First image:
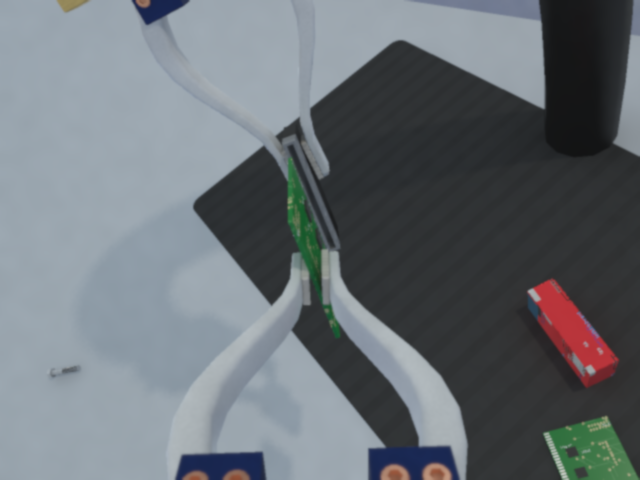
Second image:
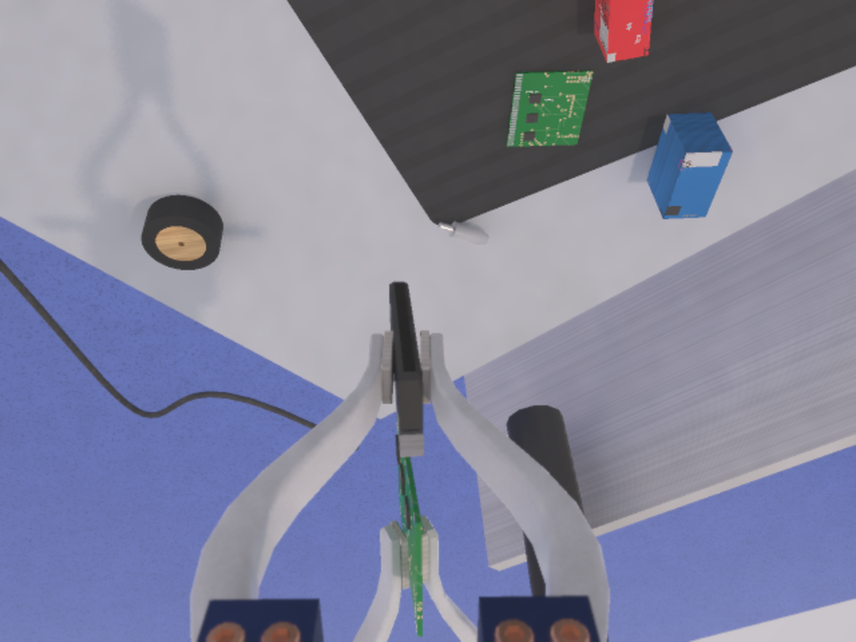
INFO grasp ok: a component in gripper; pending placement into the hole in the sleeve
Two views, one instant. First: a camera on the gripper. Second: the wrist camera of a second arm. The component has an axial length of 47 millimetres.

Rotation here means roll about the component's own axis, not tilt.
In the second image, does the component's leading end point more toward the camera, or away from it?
toward
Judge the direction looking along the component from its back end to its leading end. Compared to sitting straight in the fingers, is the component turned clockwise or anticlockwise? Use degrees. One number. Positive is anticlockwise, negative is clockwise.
+15
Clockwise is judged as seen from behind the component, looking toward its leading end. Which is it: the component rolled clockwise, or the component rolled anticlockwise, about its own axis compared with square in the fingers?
anticlockwise
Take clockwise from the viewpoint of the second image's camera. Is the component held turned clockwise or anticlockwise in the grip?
clockwise
